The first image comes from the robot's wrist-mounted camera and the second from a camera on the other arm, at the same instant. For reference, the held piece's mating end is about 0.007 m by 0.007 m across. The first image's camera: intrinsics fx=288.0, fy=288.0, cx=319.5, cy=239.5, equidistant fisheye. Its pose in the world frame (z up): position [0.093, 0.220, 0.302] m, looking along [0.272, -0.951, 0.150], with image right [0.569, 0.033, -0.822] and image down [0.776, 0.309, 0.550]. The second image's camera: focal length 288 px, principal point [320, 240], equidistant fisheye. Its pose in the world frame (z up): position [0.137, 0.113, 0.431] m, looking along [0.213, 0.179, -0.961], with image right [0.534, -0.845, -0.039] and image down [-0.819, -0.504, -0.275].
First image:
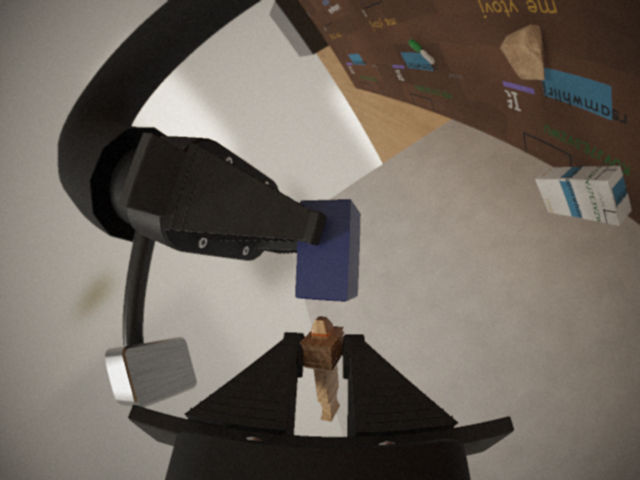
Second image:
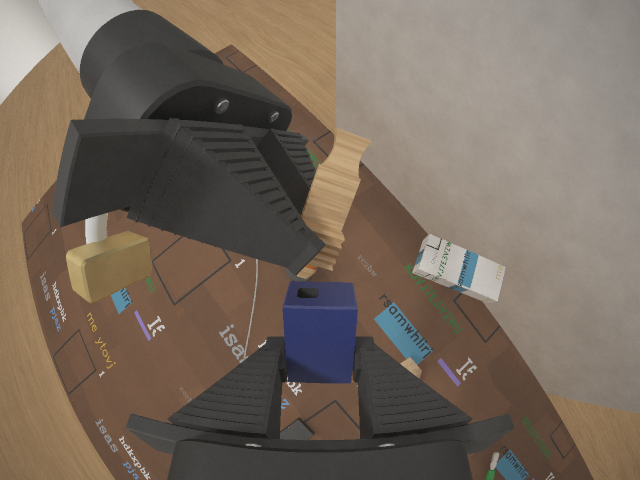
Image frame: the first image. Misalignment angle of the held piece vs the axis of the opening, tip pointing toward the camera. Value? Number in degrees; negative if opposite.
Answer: 18
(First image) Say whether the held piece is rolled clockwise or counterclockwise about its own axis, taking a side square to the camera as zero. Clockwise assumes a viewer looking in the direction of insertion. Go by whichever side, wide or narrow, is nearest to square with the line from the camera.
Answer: Counterclockwise
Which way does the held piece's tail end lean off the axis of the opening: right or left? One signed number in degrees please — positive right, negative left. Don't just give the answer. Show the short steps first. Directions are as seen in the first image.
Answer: Tip at [321, 318]
30 mm back along its center line: [327, 380]
If it were straight, that would be at [317, 392]
The difference has a component of 9.4 px right
At about 2.49 px/mm, that's 9.4 / 2.49 = 3.8 mm
Its tail end leans asin(3.8 / 30) = 7° that way, so its tip points left
=> 7
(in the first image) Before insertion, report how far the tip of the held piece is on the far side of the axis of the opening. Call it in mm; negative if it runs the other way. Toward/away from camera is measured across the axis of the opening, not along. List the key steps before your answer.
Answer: The first image: tip at [321, 318], opening at [325, 298]
The second image: tip at [302, 275], opening at [308, 292]
Let g be the gap along the axis, d the offset away from the first image's camera, and s the offset to the right in the first image
s ≈ -1.4 mm
In the first image it looks 7.4 mm out along the axis: 1.0 g - 0.09 d = 7.4
In the second image it looks -2.0 mm across the axis (right is positive): 0.94 d + 0.33 s = -2.0
Solving: g = 7.3 mm, d = -1.6 mm
=> -1.6
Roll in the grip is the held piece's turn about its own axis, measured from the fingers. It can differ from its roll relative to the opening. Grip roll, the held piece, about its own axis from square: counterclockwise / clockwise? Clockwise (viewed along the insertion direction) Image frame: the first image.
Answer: Counterclockwise
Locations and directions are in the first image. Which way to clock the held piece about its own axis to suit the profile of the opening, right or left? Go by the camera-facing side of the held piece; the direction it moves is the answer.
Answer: Right
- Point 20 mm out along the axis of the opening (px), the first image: [323, 350]
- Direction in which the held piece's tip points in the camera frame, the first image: [-0.09, -0.98, -0.19]
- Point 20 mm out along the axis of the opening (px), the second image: [307, 239]
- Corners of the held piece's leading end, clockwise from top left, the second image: [296, 271], [306, 274], [307, 279], [297, 276]
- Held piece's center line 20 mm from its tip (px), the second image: [321, 221]
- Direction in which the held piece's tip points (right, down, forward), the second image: [-0.33, 0.90, 0.27]
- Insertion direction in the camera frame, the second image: [-0.01, 0.95, 0.32]
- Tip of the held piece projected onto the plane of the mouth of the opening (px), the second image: [302, 293]
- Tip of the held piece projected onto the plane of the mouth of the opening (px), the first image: [322, 299]
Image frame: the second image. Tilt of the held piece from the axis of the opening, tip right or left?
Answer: Left
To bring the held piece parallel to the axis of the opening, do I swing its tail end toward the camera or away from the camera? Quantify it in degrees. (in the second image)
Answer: Toward, 1°
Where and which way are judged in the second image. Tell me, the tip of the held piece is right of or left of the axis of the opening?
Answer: Left
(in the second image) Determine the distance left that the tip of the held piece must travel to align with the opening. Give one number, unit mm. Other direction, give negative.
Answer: -2.0
